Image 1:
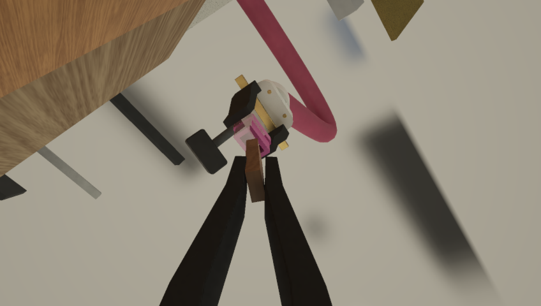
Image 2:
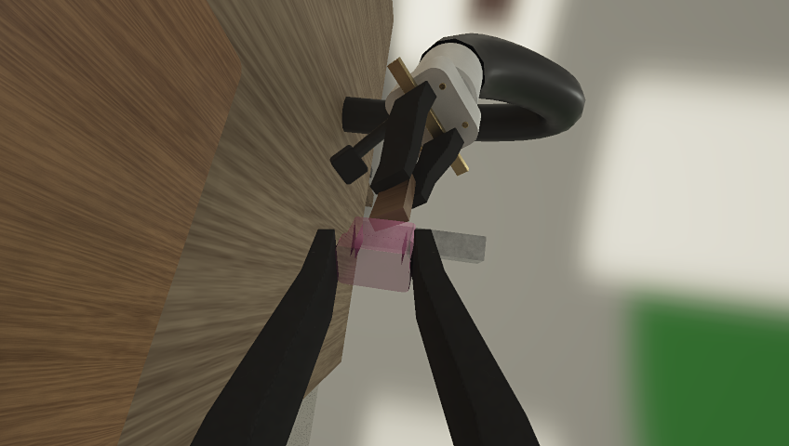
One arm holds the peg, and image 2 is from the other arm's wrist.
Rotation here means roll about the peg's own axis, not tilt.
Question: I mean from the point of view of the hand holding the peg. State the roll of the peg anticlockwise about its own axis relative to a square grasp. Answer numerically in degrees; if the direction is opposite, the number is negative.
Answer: +11
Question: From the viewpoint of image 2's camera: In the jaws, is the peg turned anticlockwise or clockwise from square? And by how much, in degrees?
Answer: clockwise, 11 degrees
